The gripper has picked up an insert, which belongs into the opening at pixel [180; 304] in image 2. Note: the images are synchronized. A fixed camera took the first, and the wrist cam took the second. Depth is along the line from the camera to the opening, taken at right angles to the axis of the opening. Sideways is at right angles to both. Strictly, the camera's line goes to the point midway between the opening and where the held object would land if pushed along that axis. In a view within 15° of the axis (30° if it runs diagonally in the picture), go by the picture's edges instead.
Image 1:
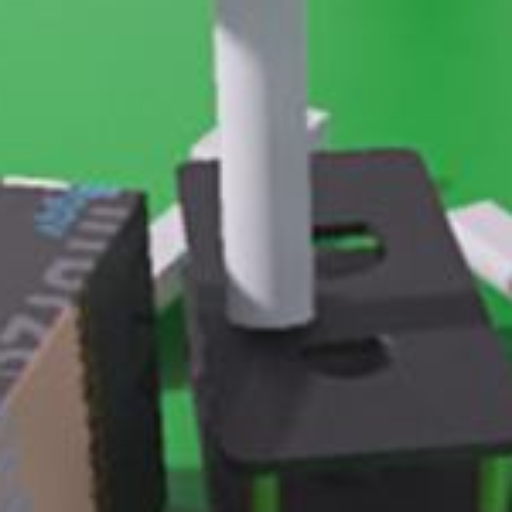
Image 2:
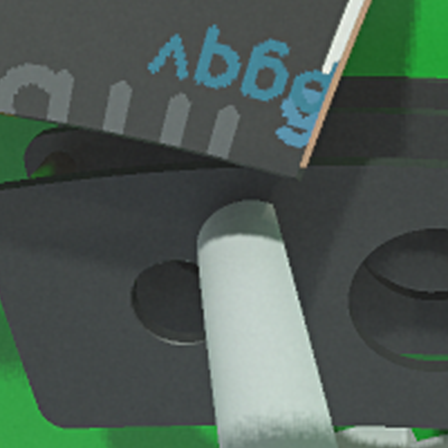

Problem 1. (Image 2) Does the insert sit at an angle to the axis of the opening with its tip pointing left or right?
Left
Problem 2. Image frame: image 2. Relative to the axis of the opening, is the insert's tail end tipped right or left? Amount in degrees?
Right, 13°
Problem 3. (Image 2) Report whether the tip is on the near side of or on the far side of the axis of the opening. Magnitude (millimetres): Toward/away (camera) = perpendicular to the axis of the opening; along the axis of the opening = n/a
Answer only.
Near side, 13 mm
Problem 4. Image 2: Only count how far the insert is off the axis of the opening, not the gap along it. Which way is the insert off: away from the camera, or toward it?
toward
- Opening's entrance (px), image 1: x=347, y=353
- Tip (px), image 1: x=270, y=317
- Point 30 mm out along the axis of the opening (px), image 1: x=347, y=155
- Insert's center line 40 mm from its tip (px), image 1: x=260, y=33
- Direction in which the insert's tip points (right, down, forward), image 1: [0.03, 0.92, 0.38]
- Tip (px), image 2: x=247, y=242
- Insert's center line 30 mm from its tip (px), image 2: x=277, y=391
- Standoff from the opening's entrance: 1 mm
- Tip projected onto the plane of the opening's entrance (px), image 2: x=248, y=238
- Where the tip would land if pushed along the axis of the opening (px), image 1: x=270, y=323
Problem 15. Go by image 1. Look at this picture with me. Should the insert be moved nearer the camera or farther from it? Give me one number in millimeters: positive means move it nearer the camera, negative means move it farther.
+9 mm
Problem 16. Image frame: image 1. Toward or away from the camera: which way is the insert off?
Away from the camera
